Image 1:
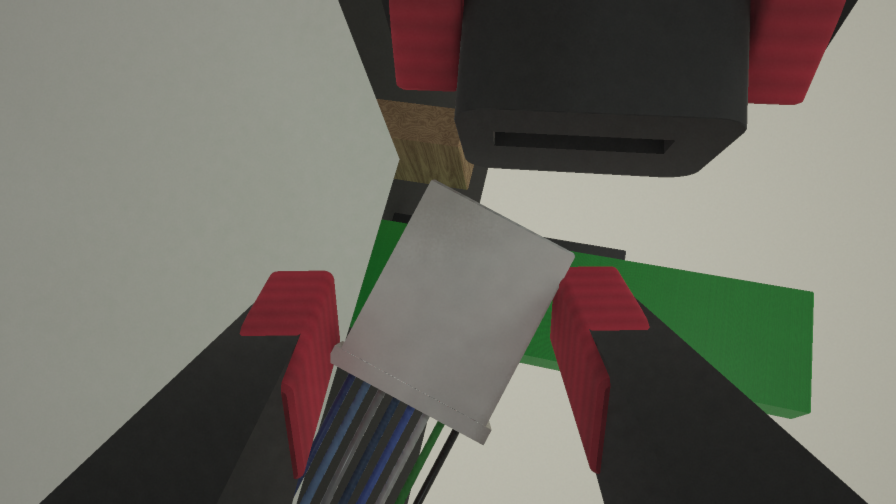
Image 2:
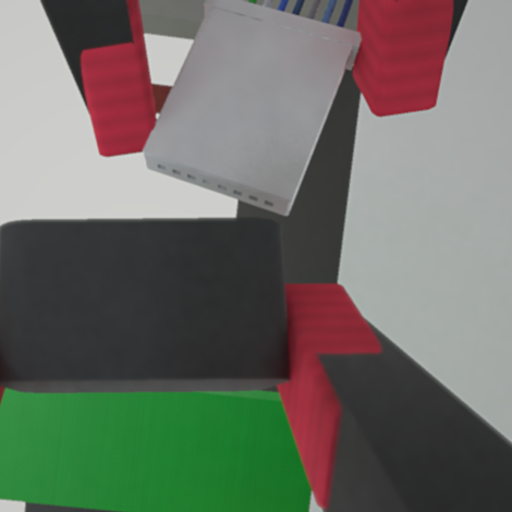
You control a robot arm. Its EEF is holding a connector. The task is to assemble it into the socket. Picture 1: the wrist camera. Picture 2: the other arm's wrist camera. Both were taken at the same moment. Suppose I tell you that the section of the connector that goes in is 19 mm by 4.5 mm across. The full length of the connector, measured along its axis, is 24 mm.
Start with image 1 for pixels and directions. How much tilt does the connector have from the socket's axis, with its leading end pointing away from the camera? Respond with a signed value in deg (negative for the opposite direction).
-1
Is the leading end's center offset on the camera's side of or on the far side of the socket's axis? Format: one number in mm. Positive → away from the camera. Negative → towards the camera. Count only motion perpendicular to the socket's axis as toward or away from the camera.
3.7
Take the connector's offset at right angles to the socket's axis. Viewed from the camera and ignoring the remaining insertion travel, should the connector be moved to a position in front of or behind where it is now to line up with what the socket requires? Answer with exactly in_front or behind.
in_front
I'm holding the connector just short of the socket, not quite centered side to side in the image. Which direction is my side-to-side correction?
Rightward.
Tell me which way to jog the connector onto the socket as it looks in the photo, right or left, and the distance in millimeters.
Right, 8.4 millimeters
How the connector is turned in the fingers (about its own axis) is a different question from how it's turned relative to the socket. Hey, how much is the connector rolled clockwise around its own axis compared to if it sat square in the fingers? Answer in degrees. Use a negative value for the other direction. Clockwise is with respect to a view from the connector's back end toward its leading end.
-1
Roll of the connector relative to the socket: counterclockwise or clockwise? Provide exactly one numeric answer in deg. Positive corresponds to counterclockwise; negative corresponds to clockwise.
-7
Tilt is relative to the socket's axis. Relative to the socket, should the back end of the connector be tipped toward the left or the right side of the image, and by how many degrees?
Toward the right side, 24 degrees
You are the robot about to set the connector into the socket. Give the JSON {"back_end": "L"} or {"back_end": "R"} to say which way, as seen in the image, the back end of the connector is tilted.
{"back_end": "L"}
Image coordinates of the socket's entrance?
(580, 143)
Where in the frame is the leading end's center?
(502, 217)
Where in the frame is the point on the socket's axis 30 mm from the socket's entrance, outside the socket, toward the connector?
(563, 411)
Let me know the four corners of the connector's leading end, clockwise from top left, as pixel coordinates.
(432, 177), (576, 254), (568, 255), (433, 183)
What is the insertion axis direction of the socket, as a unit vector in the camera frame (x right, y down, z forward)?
[0.08, -0.99, 0.12]
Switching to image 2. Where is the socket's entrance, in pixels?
(148, 244)
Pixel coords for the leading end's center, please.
(214, 185)
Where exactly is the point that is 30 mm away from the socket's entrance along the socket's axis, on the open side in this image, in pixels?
(145, 10)
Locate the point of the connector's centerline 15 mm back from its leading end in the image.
(257, 84)
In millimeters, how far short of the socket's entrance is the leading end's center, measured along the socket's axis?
8.5 mm
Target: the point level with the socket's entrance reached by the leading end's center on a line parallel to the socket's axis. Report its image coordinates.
(216, 252)
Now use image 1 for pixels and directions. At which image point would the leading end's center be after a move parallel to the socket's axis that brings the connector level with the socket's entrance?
(507, 149)
